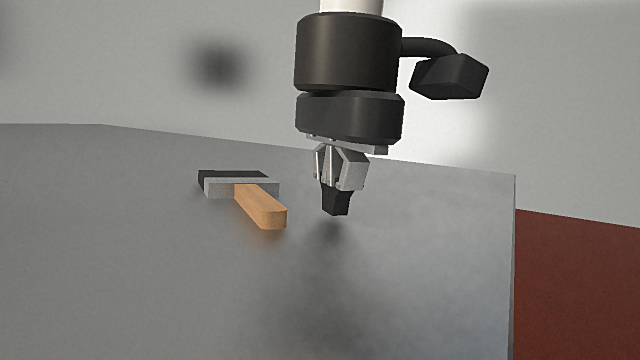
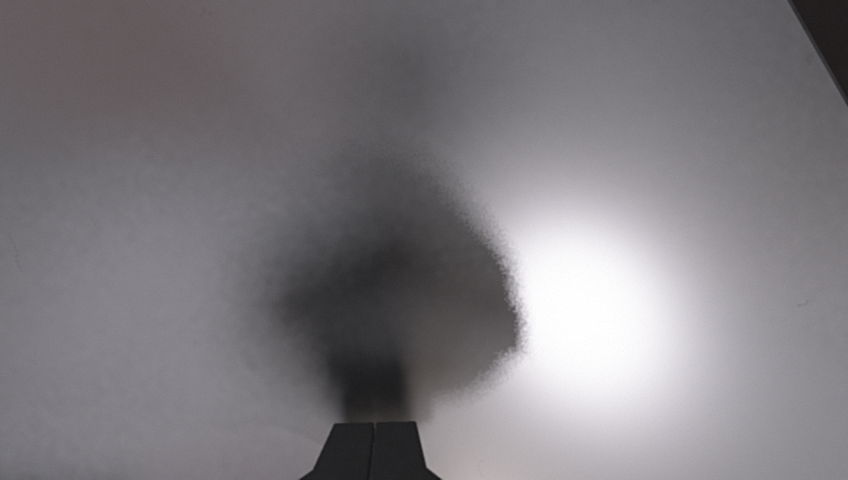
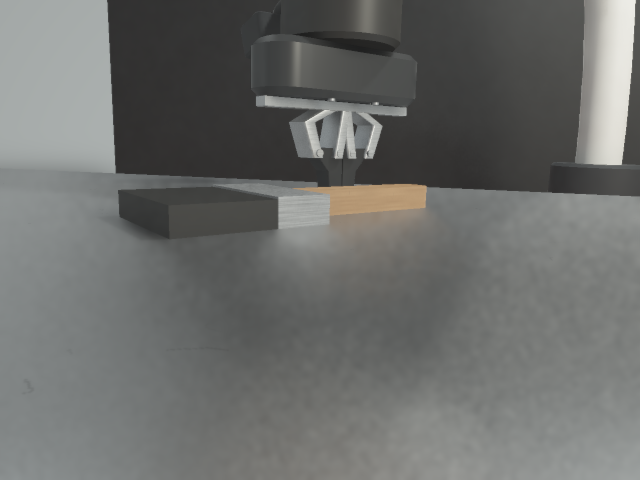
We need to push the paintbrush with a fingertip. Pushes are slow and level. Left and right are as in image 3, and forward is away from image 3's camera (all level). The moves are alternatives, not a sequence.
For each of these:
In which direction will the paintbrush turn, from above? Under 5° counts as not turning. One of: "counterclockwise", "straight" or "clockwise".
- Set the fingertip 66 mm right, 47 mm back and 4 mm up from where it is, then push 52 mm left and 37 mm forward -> counterclockwise
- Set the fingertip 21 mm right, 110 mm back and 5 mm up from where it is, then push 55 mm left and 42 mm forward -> counterclockwise
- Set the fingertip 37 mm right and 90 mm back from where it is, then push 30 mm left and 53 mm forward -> counterclockwise
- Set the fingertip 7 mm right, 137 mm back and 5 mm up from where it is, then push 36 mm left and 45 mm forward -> straight
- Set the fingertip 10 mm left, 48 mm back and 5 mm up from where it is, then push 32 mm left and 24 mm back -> counterclockwise
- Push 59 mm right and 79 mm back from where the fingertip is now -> clockwise
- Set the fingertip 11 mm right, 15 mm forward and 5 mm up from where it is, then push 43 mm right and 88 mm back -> clockwise
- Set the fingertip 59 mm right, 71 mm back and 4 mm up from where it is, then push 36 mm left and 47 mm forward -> counterclockwise
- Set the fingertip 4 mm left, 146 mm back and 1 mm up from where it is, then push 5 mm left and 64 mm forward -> counterclockwise
